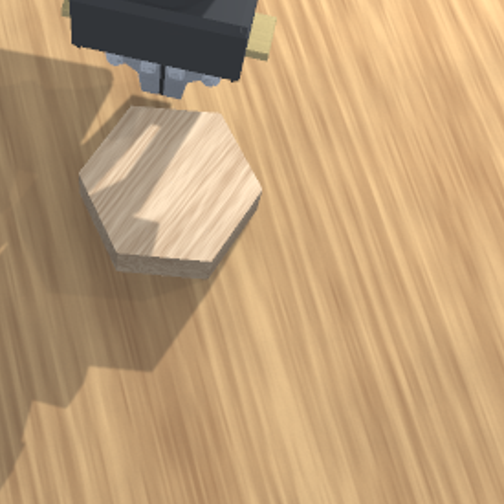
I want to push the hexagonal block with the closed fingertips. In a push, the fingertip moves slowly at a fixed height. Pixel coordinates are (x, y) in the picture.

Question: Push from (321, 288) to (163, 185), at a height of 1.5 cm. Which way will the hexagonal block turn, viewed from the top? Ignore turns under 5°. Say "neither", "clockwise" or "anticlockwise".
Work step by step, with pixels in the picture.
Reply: In the picture, it goes mostly left.
The center of mass is at (169, 191).
The push's line passes through the center of mass.
Pushing left, through the center of mass, slides it with almost no turn.
Answer: neither
